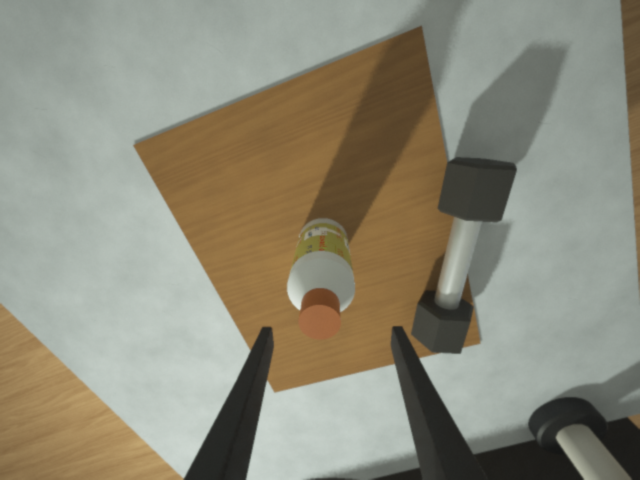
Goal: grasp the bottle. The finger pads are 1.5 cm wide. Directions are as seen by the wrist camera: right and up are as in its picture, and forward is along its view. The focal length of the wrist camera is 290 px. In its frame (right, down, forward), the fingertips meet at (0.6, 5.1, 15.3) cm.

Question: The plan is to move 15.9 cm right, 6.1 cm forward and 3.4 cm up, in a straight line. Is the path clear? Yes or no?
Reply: Yes
